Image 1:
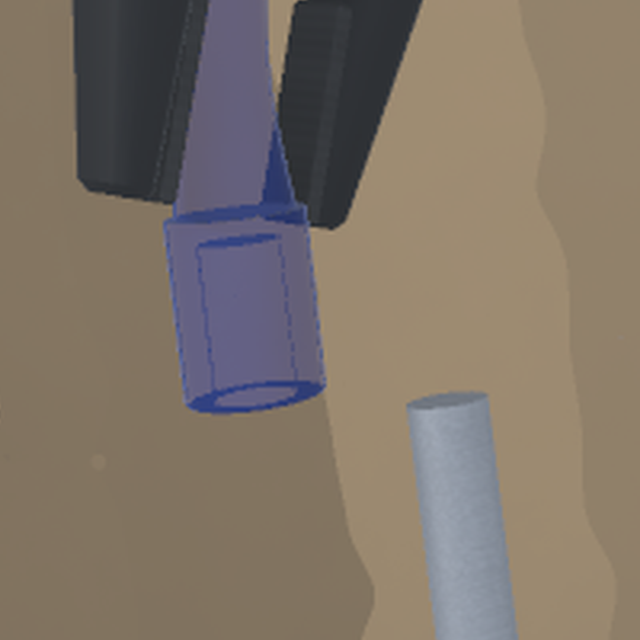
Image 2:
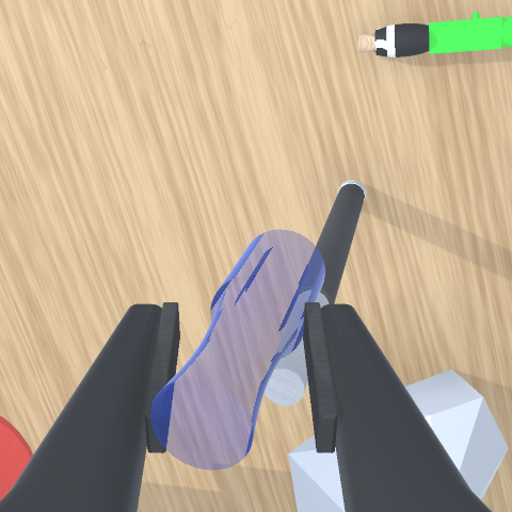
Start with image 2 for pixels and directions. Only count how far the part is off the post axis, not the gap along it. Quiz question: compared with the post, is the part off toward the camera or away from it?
Toward it

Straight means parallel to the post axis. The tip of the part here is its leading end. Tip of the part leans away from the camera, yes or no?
No
